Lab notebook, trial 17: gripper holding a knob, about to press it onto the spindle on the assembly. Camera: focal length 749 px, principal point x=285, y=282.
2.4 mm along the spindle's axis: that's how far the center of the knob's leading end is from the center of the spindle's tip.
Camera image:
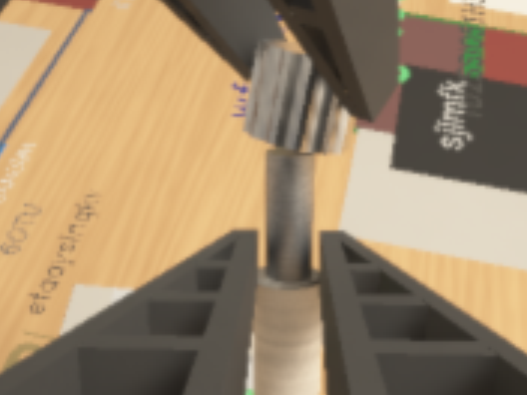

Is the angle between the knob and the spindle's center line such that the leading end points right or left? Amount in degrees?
Left, 10.0°
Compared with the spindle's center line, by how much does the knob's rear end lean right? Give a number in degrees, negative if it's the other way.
10.0
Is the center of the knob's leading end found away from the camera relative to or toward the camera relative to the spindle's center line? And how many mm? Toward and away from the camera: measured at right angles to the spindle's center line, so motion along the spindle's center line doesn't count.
Hard to tell from this view: probably between 8.0 mm toward and 3.0 mm away. I'd look again from closer, or from another side.
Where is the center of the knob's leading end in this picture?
x=295, y=139
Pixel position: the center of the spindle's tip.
x=290, y=151
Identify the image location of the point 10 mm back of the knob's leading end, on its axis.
x=307, y=79
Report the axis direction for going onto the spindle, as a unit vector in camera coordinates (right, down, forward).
[-0.02, 0.93, 0.36]
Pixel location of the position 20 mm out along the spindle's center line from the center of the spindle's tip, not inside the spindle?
x=292, y=29
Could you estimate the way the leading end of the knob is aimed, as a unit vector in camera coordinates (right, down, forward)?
[-0.19, 0.91, 0.38]
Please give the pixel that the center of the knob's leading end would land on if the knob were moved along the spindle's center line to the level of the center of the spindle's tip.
x=295, y=153
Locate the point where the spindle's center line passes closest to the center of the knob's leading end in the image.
x=290, y=137
